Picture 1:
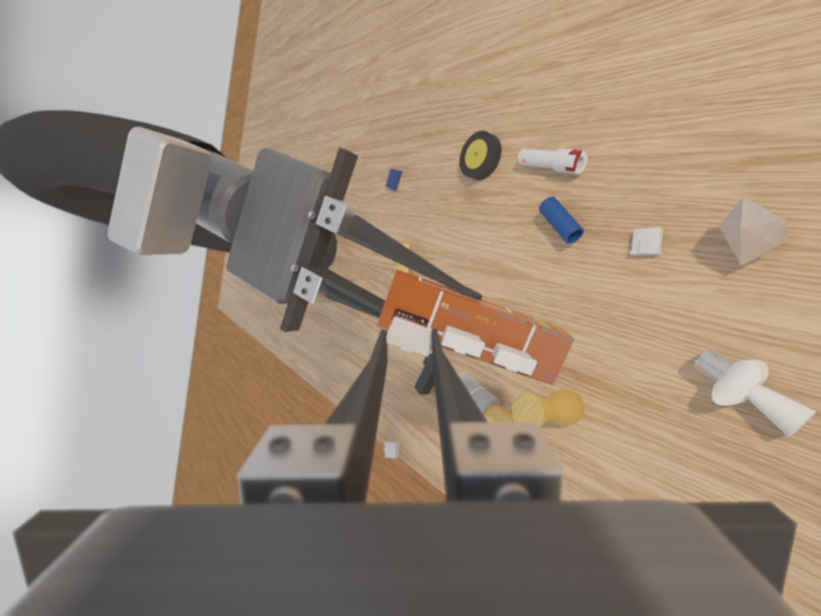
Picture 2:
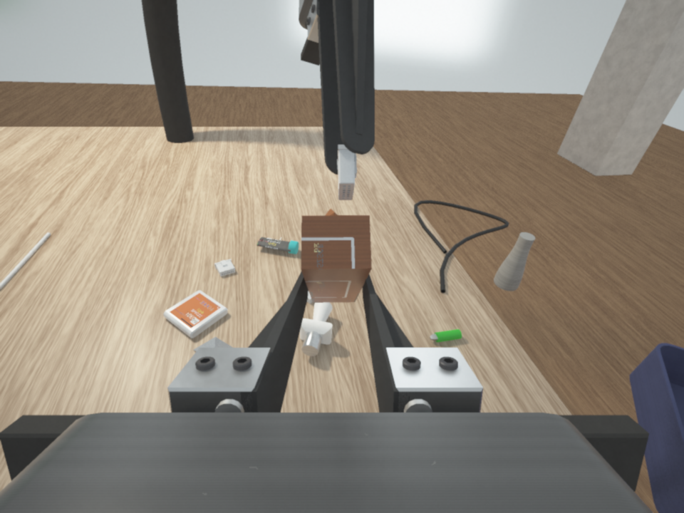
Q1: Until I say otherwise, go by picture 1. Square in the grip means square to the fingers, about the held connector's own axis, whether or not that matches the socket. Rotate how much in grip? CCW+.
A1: +21°
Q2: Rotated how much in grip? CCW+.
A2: -21°
